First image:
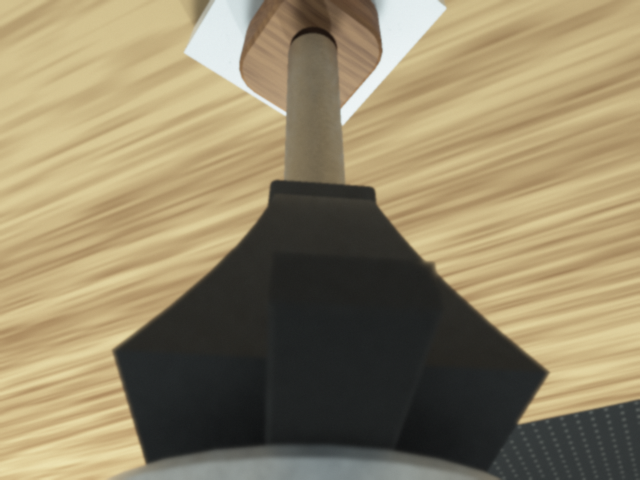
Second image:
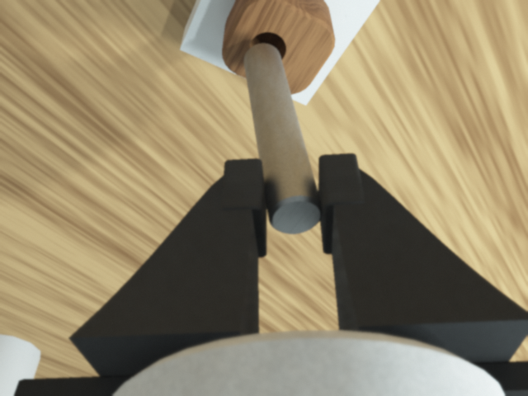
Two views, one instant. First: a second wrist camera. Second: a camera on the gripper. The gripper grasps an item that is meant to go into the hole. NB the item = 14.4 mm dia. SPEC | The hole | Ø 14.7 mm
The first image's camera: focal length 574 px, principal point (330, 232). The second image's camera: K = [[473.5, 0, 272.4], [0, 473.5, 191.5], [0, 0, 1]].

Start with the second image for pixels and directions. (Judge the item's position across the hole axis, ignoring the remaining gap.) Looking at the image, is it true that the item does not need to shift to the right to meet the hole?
No
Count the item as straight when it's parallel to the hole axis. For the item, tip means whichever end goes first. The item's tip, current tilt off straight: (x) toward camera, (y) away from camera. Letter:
y
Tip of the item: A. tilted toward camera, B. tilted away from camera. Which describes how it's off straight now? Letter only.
B
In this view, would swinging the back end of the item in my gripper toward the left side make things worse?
No
